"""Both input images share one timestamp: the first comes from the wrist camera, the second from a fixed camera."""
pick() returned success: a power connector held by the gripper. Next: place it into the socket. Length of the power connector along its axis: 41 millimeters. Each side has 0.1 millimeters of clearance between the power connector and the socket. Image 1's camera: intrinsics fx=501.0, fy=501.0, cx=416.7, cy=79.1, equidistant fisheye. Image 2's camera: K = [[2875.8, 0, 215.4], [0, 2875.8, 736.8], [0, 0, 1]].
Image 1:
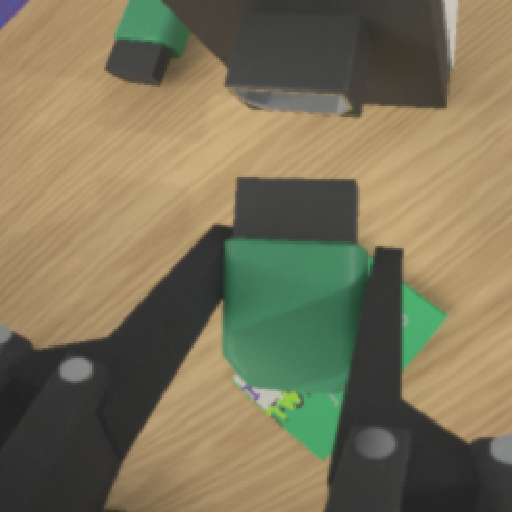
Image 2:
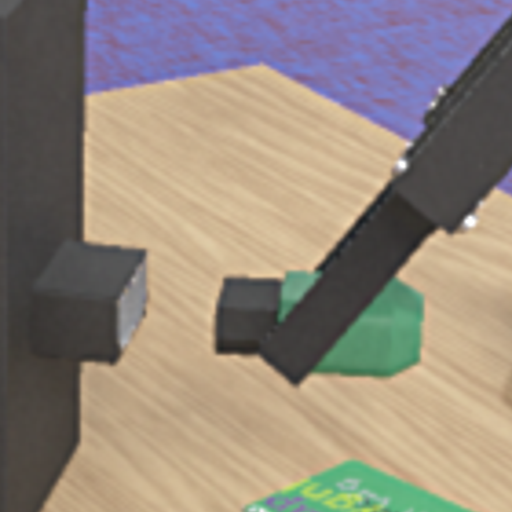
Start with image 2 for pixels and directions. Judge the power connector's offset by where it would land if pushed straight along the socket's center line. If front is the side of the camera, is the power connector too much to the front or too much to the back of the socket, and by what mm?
Too much to the back, 4.5 mm.

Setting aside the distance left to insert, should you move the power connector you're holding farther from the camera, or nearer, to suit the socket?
Nearer

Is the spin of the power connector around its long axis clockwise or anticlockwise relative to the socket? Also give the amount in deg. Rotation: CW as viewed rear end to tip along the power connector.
Clockwise, 7.4°

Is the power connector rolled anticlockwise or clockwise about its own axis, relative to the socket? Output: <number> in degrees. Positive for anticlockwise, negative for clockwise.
-7.4

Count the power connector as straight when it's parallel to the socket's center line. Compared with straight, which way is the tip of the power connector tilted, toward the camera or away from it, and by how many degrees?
Toward the camera, 6.0°

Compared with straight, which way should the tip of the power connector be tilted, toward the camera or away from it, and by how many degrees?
Away from the camera, 6.0°
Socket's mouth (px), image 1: (292, 102)
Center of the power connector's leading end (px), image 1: (300, 184)
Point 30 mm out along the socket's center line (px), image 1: (268, 244)
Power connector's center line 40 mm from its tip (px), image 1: (296, 382)
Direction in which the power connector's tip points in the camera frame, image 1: [-0.02, -0.91, 0.42]
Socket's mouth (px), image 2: (132, 306)
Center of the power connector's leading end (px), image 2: (218, 316)
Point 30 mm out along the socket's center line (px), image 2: (280, 324)
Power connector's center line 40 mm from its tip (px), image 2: (418, 328)
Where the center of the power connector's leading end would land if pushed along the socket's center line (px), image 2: (137, 307)
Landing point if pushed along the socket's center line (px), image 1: (313, 106)

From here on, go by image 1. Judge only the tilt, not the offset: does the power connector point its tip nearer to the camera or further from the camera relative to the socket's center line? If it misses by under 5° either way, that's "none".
none

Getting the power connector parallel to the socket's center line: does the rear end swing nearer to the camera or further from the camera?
Further
